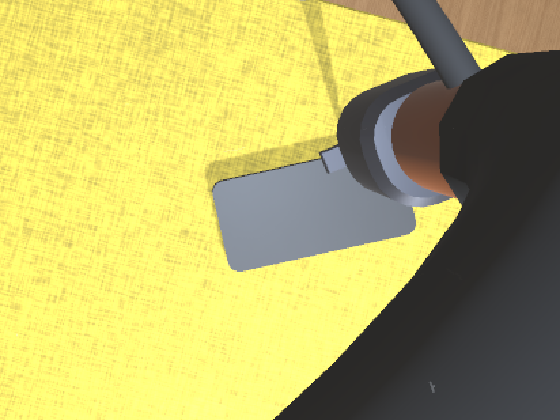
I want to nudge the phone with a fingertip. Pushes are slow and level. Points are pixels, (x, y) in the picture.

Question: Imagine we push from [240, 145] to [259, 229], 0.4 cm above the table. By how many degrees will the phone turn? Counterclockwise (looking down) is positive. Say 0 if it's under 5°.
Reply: 26
